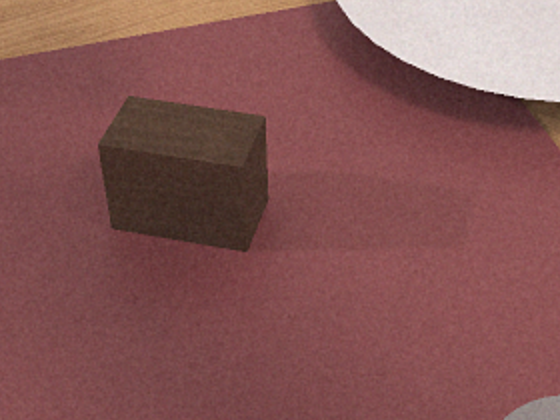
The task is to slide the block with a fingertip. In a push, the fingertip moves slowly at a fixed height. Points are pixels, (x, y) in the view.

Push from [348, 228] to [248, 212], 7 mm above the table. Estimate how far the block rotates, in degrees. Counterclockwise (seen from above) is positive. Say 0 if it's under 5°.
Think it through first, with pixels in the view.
In the view, it goes mostly left.
The center of mass is at [187, 173]. Projected to the push's height, it's at [190, 202].
The push's line passes through the center of mass.
Pushing left, through the center of mass, slides it with almost no turn.
Answer: 0
